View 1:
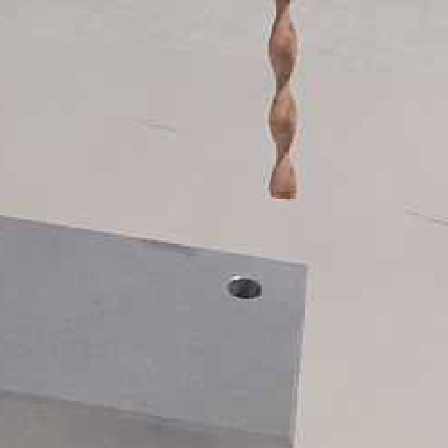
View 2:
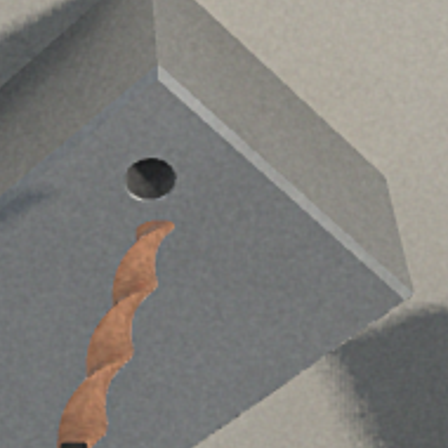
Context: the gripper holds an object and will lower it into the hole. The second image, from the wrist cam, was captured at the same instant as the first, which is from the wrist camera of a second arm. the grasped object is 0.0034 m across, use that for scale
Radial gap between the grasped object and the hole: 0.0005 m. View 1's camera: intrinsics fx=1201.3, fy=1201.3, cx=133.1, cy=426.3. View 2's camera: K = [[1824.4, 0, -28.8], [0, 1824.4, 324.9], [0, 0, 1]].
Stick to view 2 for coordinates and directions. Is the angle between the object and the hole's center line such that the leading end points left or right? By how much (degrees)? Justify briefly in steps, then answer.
Leading end at [155, 228]
20 mm back along its center line: [98, 385]
If it were straight, that would be at [166, 388]
The difference has a component of 67.7 px left
At about 13.74 px/mm, that's 67.7 / 13.74 = 4.9 mm
Its rear end leans asin(4.9 / 20) = 14° that way, so its leading end points right
Answer: right, 14 deg

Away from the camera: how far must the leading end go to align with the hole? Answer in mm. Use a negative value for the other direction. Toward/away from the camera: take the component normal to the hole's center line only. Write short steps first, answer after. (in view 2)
View 2: leading end at [155, 228], hole at [150, 180]
View 1: leading end at [282, 196], hole at [244, 287]
Let g be the gap along the axis, d the offset away from view 2's camera, and s the offset to the right in view 2
s ≈ 0.1 mm
In view 2 it looks 3.9 mm out along the axis: 0.56 g + 0.83 d = 3.9
In view 1 it looks 12.0 mm out along the axis: 0.79 g - 0.49 d - 0.38 s = 12.0
Solving: g = 12.8 mm, d = -3.9 mm
Answer: 3.9
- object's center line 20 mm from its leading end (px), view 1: [282, 35]
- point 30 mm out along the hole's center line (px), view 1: [284, 80]
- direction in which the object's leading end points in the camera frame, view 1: [0.07, 0.82, 0.56]
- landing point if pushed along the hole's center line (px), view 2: [149, 142]
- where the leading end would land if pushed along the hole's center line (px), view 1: [265, 277]
